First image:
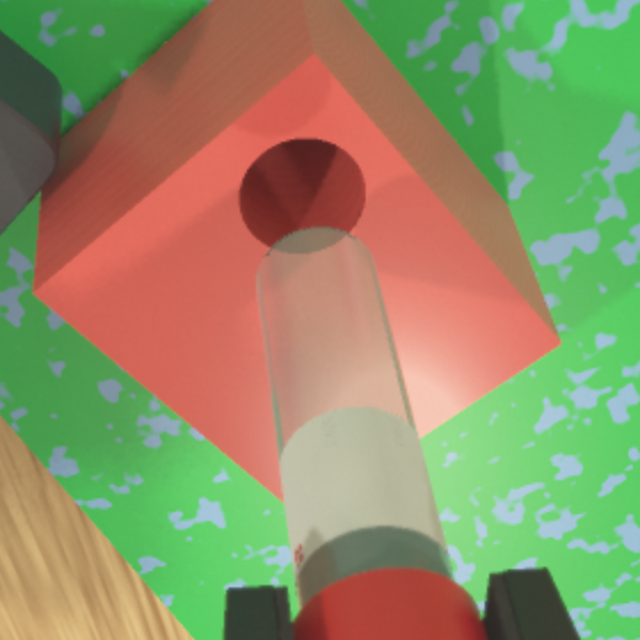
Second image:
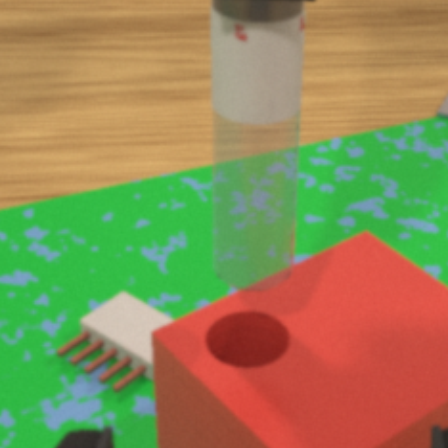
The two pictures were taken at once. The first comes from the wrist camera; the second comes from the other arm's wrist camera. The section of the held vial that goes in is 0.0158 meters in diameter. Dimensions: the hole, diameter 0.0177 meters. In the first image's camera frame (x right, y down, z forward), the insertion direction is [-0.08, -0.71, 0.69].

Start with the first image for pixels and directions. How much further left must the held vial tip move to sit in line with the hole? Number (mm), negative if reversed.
0
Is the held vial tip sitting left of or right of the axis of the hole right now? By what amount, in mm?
0 mm
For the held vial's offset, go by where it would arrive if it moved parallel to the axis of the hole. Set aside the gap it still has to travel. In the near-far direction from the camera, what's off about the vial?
It's too far from the camera.
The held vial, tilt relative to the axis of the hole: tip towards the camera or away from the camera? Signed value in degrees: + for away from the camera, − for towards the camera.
0.0
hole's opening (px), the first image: (302, 198)
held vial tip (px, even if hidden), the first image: (315, 277)
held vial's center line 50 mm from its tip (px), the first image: (366, 544)
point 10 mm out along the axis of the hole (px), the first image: (309, 236)
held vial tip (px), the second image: (253, 268)
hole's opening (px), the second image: (248, 338)
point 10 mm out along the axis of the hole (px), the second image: (248, 301)
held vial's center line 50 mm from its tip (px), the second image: (257, 35)
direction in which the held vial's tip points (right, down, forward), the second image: [-0.07, 0.84, 0.54]
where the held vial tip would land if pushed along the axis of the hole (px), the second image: (252, 338)
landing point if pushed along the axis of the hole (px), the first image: (302, 203)
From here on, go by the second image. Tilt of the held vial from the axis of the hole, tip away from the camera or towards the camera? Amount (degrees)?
towards, 0.3 deg
